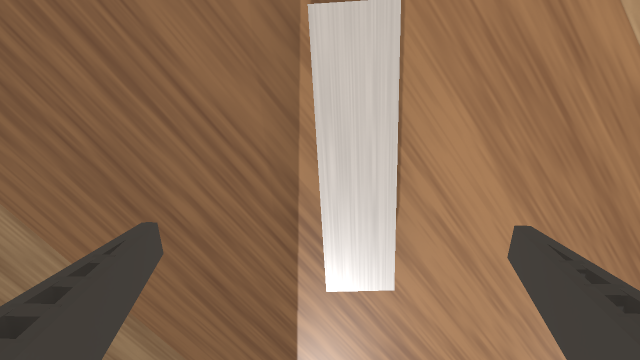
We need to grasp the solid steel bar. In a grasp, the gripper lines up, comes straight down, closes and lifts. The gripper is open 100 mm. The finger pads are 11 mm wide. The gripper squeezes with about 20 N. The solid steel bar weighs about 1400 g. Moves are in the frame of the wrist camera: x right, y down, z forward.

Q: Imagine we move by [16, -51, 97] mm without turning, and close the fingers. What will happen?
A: It swings in the fingers, since they grip too far from its center of mass.

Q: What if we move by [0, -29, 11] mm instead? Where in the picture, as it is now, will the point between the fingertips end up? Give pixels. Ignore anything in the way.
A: [331, 143]

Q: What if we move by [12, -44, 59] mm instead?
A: [355, 119]

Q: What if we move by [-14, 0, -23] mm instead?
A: [275, 256]
